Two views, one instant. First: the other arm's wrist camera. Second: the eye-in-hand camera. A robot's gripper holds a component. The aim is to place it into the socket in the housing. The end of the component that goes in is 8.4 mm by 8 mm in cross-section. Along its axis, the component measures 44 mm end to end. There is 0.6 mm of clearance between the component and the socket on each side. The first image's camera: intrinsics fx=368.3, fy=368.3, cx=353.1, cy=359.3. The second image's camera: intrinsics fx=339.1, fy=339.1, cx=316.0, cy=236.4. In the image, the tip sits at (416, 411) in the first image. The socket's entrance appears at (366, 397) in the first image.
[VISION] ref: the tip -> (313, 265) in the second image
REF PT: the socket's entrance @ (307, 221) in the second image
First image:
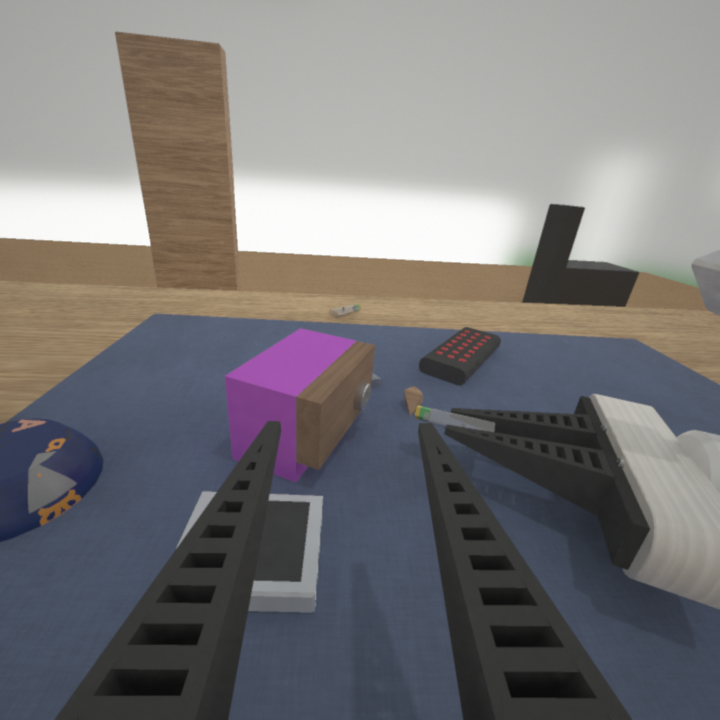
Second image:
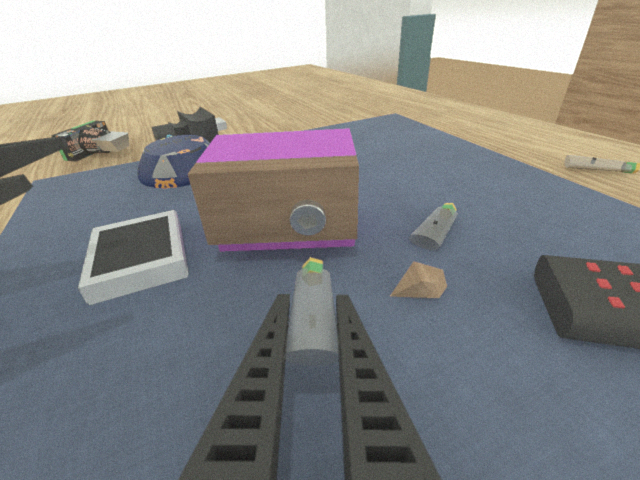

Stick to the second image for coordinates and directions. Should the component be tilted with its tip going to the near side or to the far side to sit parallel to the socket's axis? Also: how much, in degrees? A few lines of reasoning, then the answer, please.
Tip at (313, 265)
30 mm back along its center line: (312, 321)
If it were straight, that would be at (312, 321)
The difference has a component of 0.0 px to the far side
At about 1.99 px/mm, that's 0.0 / 1.99 = 0.0 mm
Its back end leans asin(0.0 / 30) = 0° that way
Answer: 0°
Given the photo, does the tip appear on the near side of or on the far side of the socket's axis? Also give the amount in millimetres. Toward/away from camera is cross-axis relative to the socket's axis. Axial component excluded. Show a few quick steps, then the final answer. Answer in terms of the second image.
The second image: tip at (313, 265), socket at (307, 221)
The first image: tip at (416, 411), socket at (366, 397)
Let g be the gap along the axis, d the offset away from the second image's camera, and s the offset to the right in the second image
s ≈ 3.1 mm
In the second image it looks 18.2 mm out along the axis: 0.53 g + 0.85 d - 0.01 s = 18.2
In the first image it looks 31.1 mm out along the axis: 0.97 g + 0.12 d + 0.22 s = 31.1
Solving: g = 31.1 mm, d = 2.1 mm
Answer: 2.1 mm to the far side
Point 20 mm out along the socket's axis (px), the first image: (397, 406)
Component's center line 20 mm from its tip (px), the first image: (449, 420)
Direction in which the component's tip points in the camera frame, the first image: [-0.92, -0.22, 0.31]
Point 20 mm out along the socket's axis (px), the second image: (306, 245)
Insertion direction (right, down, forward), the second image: [0.00, -0.57, 0.82]
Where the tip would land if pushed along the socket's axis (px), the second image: (313, 224)
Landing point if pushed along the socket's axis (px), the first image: (367, 398)
